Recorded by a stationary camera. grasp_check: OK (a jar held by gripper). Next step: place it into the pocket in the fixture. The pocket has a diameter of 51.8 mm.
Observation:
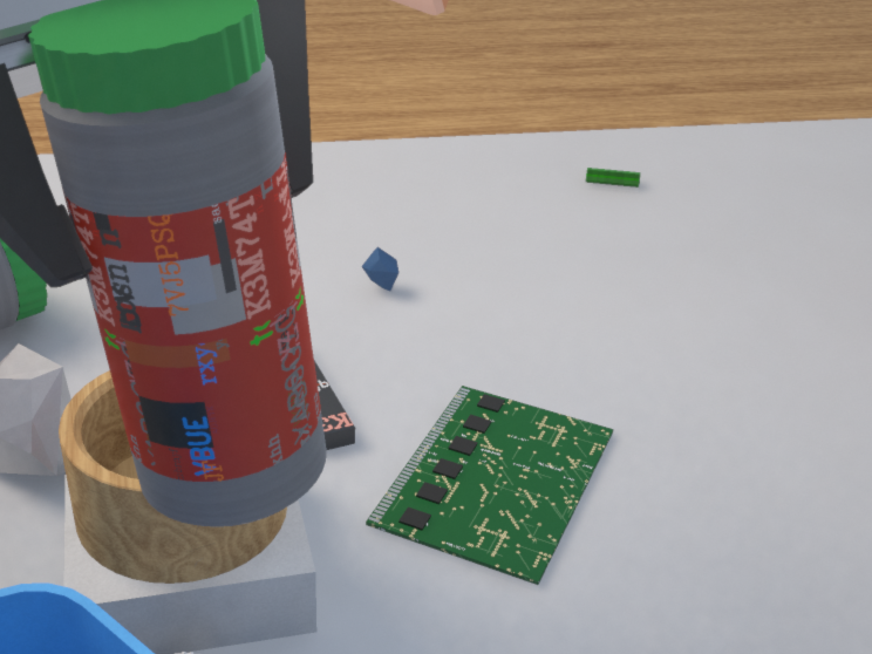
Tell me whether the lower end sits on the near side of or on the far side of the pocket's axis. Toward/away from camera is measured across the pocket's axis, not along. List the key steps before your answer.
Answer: Lower end at (234, 467), pocket at (172, 416)
Gap along the axis ≈ 2.5 mm
Pushed straight in, it lands at (234, 474)
Its miss has a component of 64.8 px to the near side
Scale that way ≈ 2.28 px/mm
Offset = 64.8 / 2.28 = 28.4 mm
Answer: near side
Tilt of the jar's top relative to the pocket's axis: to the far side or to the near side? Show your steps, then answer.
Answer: Lower end at (234, 467)
50 mm back along its center line: (202, 307)
If it were straight, that would be at (222, 309)
The difference has a component of 4.0 px to the far side
At about 2.21 px/mm, that's 4.0 / 2.21 = 1.8 mm
Its top leans asin(1.8 / 50) = 2° that way, so its lower end points to the near side
Answer: far side
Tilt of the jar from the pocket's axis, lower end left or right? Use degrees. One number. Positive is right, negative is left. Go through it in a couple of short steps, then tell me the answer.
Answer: Lower end at (234, 467)
50 mm back along its center line: (202, 307)
If it were straight, that would be at (222, 309)
The difference has a component of 20.1 px left
At about 4.17 px/mm, that's 20.1 / 4.17 = 4.8 mm
Its top leans asin(4.8 / 50) = 6° that way, so its lower end points right
Answer: 6
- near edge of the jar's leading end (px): (241, 524)
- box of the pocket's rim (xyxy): [81, 364, 263, 475]
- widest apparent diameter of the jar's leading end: 173 px
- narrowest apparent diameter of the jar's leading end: 106 px
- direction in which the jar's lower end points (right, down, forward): [0.09, 0.83, 0.55]
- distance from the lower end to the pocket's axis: 32.3 mm
